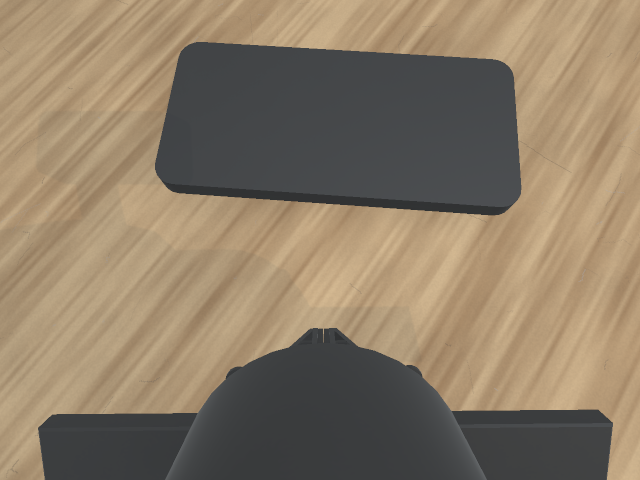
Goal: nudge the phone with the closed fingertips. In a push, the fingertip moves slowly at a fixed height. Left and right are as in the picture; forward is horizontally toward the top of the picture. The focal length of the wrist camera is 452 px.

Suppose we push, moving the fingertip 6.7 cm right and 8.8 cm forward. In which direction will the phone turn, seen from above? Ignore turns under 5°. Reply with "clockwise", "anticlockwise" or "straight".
anticlockwise

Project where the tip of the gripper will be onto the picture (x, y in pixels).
(485, 121)

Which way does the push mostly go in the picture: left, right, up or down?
up

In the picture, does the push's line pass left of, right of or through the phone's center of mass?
Right of it
